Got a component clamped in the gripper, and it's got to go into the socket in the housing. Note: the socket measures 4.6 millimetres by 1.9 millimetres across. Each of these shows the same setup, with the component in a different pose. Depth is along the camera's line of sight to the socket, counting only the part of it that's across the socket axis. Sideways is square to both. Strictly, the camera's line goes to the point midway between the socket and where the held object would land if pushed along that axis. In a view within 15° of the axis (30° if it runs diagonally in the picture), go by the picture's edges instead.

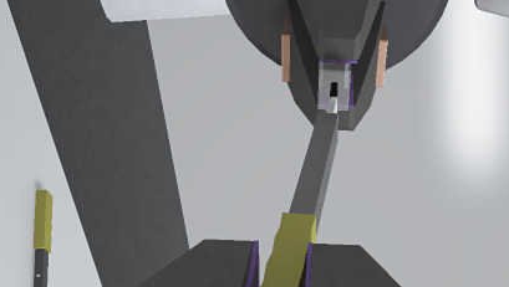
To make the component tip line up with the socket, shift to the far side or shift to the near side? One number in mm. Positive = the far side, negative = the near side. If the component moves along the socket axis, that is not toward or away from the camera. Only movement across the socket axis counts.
0.0
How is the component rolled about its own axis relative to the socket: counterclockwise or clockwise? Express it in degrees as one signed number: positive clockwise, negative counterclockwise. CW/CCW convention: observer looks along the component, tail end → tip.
-2

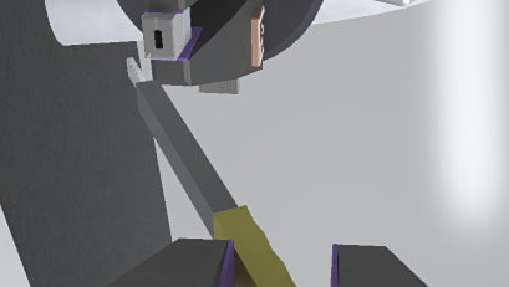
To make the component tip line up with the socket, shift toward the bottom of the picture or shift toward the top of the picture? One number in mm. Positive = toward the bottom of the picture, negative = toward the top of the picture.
1.5
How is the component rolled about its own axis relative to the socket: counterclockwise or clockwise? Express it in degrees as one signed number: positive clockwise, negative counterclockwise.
0

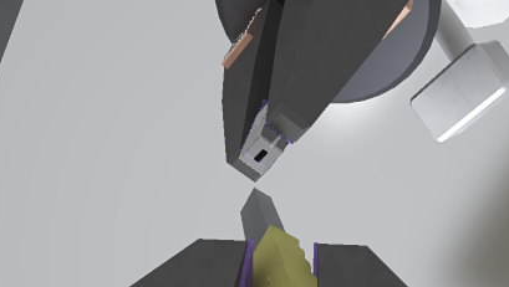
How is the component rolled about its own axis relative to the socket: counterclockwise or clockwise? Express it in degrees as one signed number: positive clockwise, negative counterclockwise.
-7

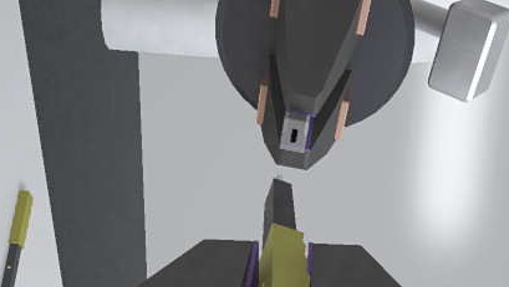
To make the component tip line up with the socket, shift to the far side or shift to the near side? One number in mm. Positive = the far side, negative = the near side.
4.8
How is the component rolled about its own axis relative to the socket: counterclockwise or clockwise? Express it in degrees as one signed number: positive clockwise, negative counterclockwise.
9

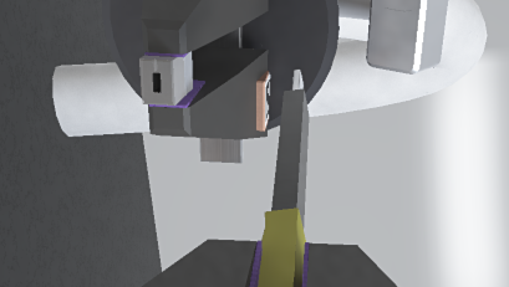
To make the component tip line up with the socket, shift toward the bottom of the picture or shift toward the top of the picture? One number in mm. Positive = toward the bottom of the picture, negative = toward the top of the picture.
1.1
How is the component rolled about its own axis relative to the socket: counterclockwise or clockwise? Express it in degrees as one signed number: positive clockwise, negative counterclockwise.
-11

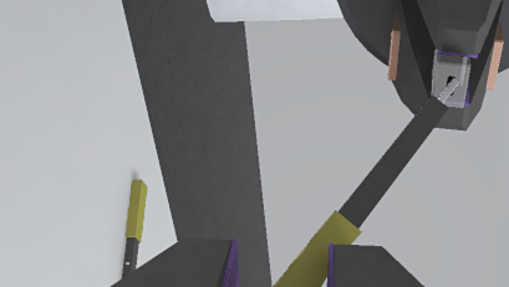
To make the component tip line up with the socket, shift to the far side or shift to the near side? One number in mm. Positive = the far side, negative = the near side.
2.2
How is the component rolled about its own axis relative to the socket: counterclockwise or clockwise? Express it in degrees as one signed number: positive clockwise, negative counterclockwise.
30

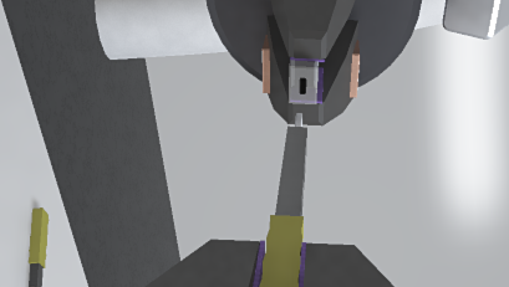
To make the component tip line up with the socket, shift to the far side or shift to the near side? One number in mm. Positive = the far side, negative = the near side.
0.0
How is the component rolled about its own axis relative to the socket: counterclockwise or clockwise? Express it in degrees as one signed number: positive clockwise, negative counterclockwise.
0

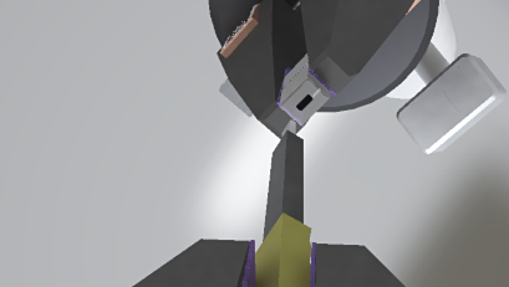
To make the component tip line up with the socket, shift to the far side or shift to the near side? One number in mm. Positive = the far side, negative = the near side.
-3.9
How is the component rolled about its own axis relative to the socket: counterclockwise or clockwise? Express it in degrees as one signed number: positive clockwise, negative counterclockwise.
-11
